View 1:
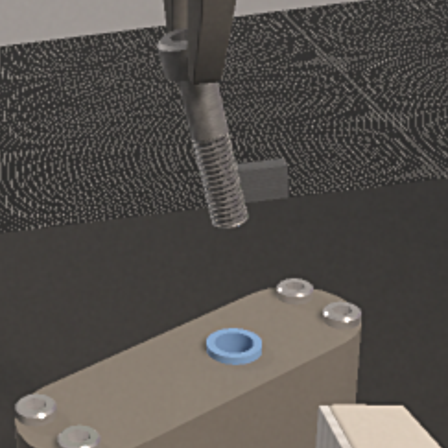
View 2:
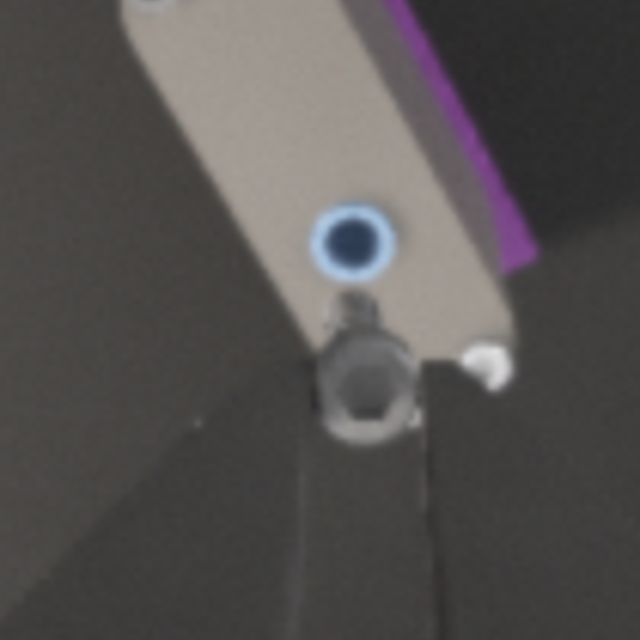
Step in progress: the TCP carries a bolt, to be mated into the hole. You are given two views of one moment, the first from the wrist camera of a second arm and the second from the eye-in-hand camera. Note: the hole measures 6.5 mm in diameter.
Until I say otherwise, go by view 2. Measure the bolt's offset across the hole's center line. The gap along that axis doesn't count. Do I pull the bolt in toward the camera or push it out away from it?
Push it out away from the camera, 1.0 mm.
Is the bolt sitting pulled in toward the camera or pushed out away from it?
Pulled in toward the camera, 1.0 mm.
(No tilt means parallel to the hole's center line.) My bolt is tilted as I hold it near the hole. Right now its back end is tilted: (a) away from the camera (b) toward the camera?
b
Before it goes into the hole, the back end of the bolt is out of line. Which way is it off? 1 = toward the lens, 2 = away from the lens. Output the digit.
1
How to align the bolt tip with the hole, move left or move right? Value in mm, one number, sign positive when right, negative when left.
-0.1
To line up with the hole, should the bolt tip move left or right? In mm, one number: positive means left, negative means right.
0.1
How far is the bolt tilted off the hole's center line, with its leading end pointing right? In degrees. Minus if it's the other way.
-2.7
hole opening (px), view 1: [234, 342]
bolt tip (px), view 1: [230, 220]
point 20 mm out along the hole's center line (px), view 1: [236, 236]
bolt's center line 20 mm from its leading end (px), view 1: [203, 106]
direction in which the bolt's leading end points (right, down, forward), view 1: [0.27, 0.86, 0.42]
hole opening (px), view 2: [352, 244]
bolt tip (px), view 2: [351, 317]
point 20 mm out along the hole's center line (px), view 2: [350, 315]
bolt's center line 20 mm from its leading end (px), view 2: [361, 361]
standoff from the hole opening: 22.9 mm
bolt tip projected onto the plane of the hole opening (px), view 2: [353, 235]
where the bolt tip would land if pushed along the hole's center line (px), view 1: [227, 343]
